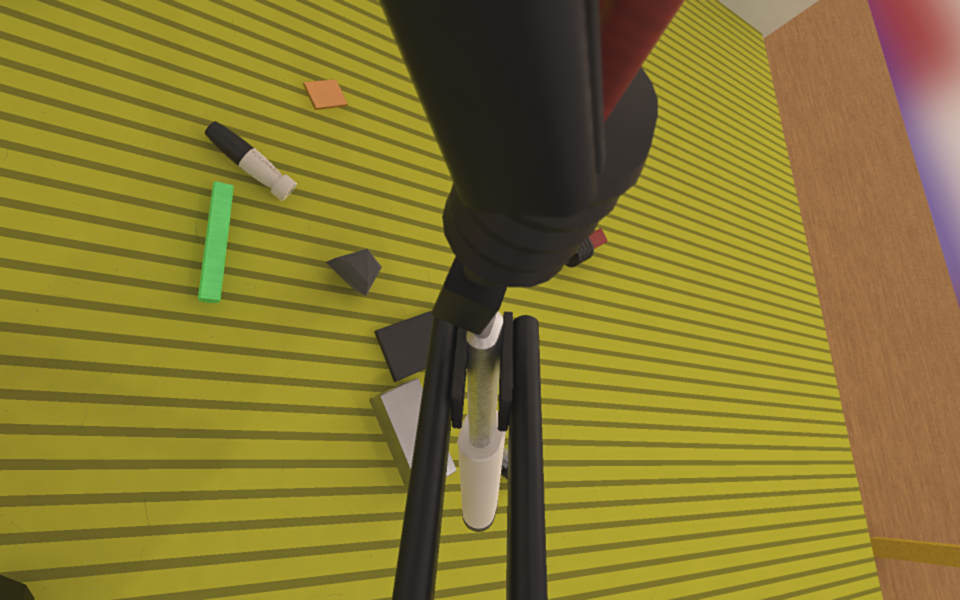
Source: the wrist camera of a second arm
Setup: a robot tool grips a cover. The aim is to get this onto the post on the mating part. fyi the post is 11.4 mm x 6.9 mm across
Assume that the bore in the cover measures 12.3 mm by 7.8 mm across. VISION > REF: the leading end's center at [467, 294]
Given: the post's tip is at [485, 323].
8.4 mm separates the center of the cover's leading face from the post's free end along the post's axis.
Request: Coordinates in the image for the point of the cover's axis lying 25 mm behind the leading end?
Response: [504, 230]
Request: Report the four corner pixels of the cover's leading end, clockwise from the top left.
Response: [455, 254], [502, 275], [480, 336], [429, 315]
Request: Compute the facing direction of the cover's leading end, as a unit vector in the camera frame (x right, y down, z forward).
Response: [-0.26, 0.41, 0.87]
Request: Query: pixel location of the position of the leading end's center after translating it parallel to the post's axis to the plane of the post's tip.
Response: [468, 318]
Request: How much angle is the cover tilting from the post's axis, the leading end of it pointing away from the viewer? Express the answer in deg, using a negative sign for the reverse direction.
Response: 13
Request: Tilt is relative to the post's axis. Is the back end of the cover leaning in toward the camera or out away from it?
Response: toward
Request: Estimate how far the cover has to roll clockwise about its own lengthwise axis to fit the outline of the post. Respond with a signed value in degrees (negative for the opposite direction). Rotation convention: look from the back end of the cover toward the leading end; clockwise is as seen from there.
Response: 0
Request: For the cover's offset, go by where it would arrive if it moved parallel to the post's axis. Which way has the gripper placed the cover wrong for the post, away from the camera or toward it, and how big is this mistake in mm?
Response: Away from the camera, 1.4 mm.
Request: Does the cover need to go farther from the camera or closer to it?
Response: Closer to the camera, by 1.4 mm.
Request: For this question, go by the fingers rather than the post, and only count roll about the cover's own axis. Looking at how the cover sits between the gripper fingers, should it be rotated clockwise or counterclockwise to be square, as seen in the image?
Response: Counterclockwise
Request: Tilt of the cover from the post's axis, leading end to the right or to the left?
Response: left
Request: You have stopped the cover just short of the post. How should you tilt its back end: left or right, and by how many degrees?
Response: Left, 15°
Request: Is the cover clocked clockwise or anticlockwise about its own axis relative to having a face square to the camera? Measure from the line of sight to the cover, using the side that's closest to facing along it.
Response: anticlockwise
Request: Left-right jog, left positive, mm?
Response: -3.7 mm
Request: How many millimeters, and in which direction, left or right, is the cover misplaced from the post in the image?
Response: 3.7 mm, left
